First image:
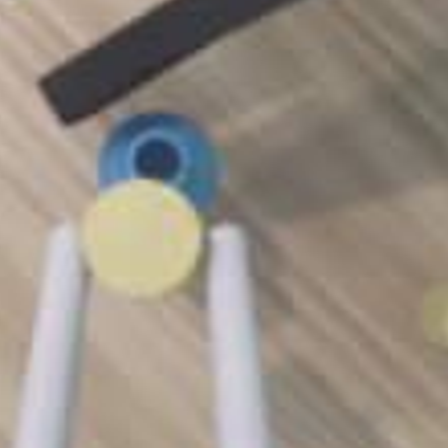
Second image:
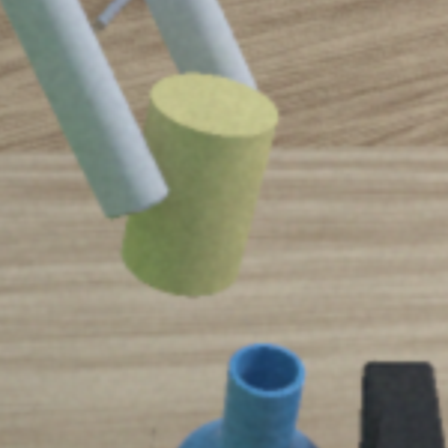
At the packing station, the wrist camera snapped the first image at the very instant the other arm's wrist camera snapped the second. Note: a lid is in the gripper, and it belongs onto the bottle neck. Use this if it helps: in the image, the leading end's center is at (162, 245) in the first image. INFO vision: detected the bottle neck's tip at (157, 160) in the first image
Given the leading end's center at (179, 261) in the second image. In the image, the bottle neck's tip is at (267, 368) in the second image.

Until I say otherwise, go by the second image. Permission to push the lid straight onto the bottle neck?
No. Swing the lid's top 6 deg left and 4 deg closer to the camera, pivoting on its leading end. Shift the lid 12.6 mm right and 6.8 mm closer to the camera. Then slide it straight on.
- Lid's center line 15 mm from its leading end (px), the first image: (149, 240)
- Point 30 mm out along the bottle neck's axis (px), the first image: (156, 140)
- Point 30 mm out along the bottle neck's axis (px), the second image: (295, 177)
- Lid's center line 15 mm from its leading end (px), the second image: (202, 161)
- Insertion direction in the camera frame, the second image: [-0.12, 0.78, 0.62]
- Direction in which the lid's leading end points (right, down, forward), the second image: [-0.23, 0.81, 0.55]
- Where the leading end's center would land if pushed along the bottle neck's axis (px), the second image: (175, 323)
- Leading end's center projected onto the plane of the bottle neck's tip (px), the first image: (162, 245)

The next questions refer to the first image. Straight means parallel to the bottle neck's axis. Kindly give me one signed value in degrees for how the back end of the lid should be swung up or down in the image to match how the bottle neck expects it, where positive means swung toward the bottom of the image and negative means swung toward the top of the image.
+3°

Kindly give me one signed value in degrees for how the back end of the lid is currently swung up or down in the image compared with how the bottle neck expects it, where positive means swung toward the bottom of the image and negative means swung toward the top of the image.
-3°
